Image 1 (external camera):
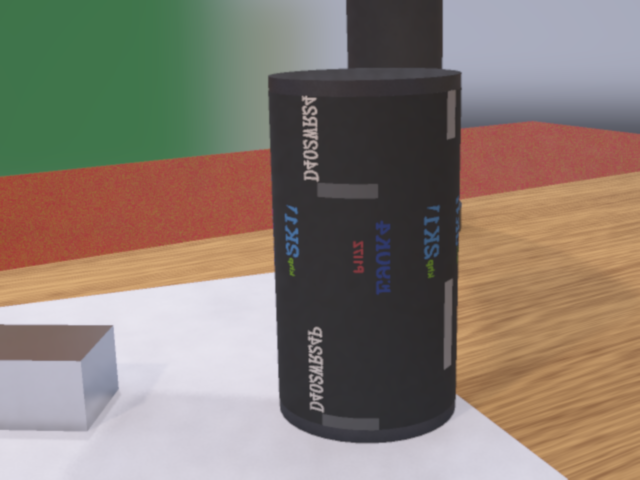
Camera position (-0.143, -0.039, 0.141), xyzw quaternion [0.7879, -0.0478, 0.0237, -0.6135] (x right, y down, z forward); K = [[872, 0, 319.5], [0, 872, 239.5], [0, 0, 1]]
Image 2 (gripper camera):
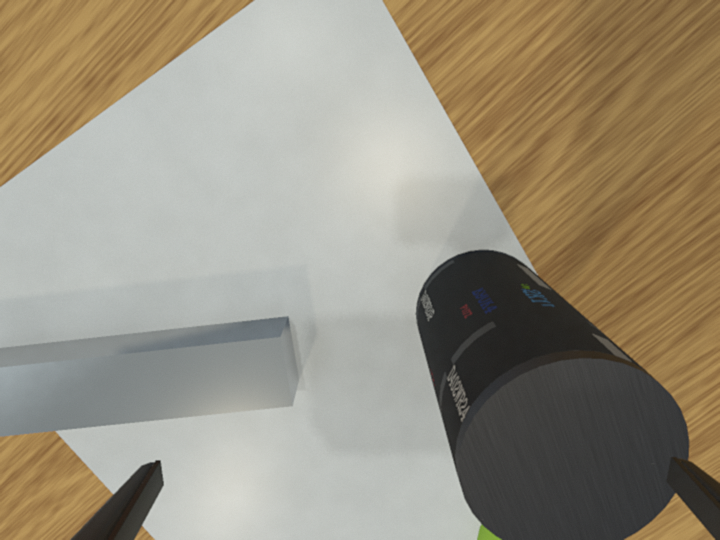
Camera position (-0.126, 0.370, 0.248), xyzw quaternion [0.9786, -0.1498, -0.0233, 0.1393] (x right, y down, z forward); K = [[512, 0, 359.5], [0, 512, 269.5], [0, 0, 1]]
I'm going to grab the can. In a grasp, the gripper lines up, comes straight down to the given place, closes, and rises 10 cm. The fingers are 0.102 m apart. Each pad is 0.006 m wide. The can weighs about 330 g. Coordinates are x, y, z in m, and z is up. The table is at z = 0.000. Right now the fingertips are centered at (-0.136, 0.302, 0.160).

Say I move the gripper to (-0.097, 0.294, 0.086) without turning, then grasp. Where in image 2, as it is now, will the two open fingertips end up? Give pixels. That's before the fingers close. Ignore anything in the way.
(360, 317) and (662, 314)

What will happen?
A finger catches its edge, and pushes it aside.

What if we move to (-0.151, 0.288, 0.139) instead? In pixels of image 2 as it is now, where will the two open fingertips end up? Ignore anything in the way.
(163, 476) and (568, 473)

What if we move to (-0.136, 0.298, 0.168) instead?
(157, 514) and (693, 511)
